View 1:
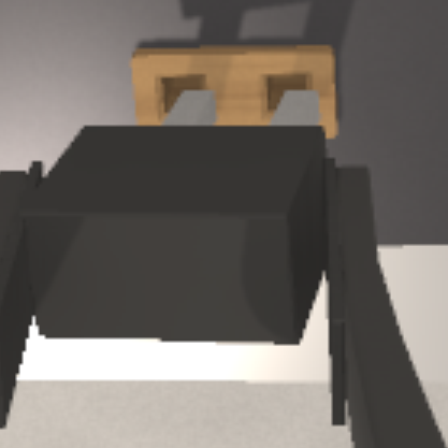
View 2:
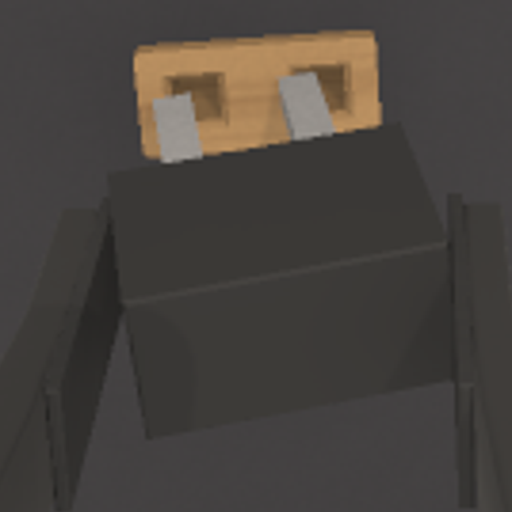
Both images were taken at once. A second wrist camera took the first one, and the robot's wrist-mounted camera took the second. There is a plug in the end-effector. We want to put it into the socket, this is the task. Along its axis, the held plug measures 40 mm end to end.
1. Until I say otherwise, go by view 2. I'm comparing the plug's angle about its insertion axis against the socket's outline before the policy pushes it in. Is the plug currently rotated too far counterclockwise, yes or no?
Yes.
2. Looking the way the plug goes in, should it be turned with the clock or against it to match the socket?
With it
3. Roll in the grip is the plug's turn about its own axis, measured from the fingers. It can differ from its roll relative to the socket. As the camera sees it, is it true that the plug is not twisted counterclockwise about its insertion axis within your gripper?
No
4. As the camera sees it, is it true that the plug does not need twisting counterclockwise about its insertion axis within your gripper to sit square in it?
Yes
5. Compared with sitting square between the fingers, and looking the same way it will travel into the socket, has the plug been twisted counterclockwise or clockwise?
counterclockwise
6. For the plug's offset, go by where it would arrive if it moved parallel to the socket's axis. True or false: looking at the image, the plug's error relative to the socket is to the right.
False
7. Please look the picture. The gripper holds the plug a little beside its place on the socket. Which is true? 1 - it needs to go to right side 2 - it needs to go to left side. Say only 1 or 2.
1
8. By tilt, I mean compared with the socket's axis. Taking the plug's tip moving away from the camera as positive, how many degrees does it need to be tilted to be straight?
4°
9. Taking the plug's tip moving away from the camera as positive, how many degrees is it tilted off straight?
-4°
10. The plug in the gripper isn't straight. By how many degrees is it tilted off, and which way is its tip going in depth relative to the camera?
4°, tip toward the camera
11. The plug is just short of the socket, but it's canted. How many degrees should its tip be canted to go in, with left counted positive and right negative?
-8°
